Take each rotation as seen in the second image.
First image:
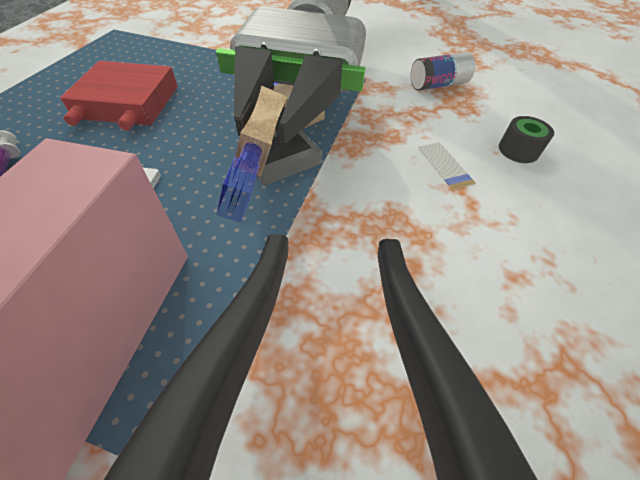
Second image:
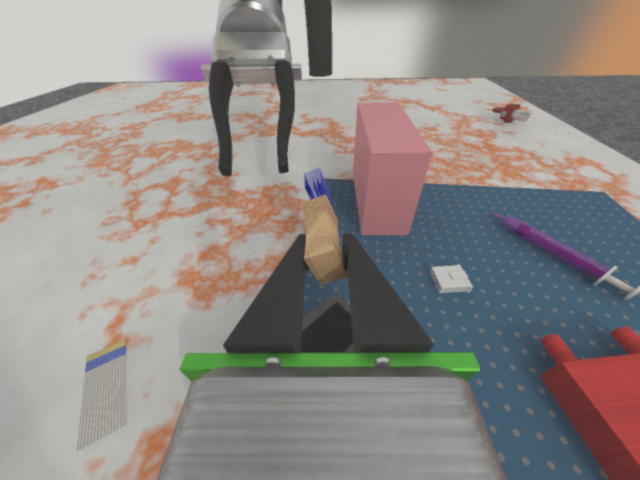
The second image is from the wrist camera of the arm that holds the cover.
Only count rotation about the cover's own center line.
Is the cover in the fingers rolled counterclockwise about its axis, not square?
yes

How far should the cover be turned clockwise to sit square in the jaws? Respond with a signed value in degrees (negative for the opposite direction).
19

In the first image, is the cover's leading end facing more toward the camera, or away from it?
toward
